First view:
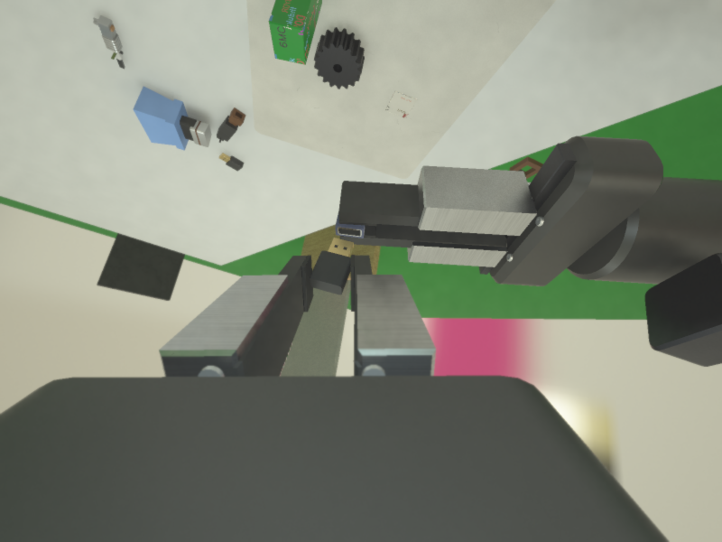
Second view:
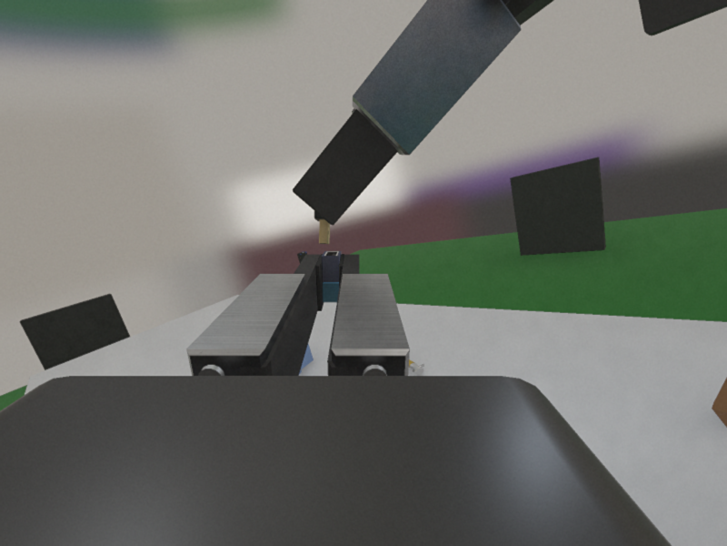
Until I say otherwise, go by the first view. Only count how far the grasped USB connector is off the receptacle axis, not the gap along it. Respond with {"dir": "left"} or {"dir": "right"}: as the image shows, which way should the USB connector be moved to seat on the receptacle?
{"dir": "right"}

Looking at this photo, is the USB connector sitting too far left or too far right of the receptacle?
It's sitting too far left.

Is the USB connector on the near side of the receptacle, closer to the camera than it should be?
No

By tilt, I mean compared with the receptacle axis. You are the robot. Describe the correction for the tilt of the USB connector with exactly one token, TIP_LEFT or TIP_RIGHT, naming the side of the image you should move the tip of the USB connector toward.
TIP_LEFT

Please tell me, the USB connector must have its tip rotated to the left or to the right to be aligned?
To the left.
